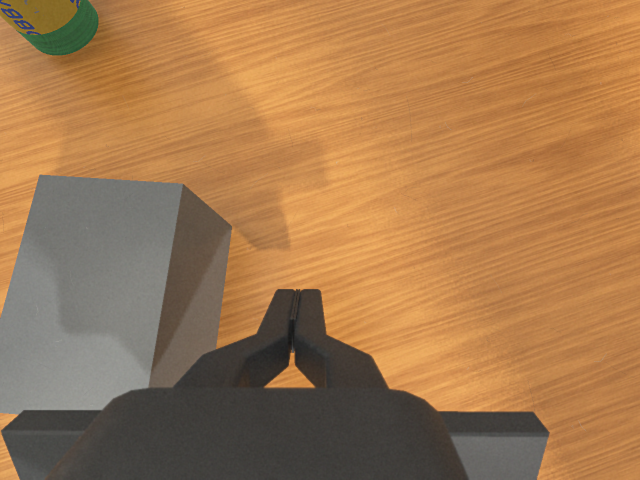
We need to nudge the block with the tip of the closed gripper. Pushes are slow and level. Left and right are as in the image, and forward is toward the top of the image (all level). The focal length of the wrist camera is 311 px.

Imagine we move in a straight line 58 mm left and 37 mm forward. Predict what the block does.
It slides, and turns counterclockwise by about 20° (seen from above).

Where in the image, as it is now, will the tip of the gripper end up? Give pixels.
[165, 215]

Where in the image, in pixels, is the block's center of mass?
[139, 292]

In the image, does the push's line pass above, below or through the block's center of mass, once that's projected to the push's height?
Above it

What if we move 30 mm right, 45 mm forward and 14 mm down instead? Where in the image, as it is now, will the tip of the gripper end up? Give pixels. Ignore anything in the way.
[366, 208]

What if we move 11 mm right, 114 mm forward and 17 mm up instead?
[324, 29]

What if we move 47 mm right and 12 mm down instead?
[406, 304]
